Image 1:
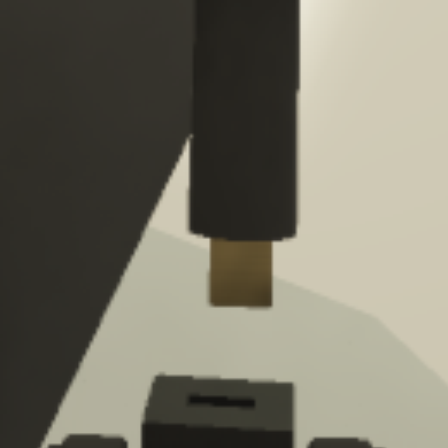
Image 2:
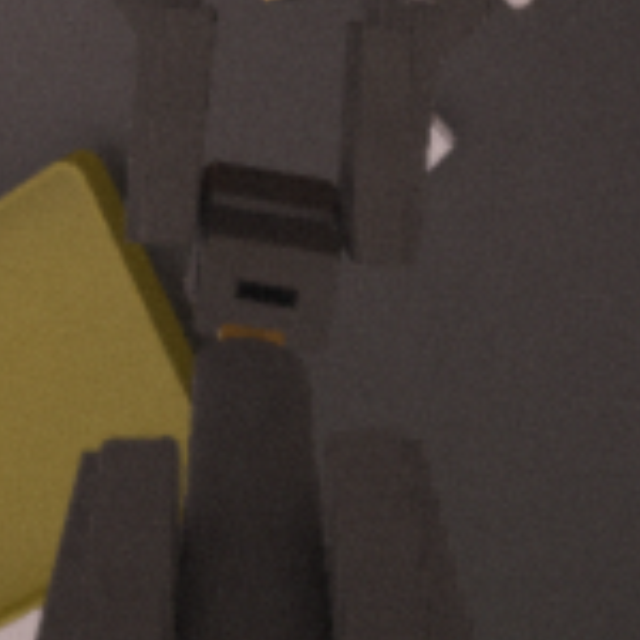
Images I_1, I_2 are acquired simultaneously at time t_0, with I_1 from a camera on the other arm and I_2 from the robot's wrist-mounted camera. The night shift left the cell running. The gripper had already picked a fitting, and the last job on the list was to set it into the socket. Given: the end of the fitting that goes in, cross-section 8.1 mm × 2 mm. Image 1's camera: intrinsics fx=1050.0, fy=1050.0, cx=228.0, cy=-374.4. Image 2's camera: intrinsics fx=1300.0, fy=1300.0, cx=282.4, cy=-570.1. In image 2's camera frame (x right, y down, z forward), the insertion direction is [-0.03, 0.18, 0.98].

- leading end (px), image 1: (240, 304)
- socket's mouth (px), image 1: (221, 401)
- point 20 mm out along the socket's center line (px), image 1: (226, 225)
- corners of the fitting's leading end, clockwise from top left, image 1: (210, 299), (270, 302), (270, 308), (209, 305)
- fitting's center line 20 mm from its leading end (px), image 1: (244, 134)
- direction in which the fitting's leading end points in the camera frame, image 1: [-0.03, 0.97, -0.23]
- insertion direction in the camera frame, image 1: [-0.03, 0.97, -0.23]
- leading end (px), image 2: (251, 335)
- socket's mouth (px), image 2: (266, 294)
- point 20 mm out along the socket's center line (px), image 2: (269, 372)
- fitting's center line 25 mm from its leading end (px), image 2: (252, 451)
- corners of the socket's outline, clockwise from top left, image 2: (237, 279), (298, 289), (295, 309), (234, 298)
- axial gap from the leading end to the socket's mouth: 10.8 mm
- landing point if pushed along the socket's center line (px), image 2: (251, 295)
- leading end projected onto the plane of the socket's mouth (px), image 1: (238, 400)

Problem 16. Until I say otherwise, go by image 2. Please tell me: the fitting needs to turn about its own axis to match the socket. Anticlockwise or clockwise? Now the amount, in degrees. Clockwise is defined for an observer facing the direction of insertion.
1° clockwise

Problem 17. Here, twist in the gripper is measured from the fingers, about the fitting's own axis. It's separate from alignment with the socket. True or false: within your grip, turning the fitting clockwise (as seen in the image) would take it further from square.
True

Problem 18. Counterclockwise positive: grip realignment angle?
+9°
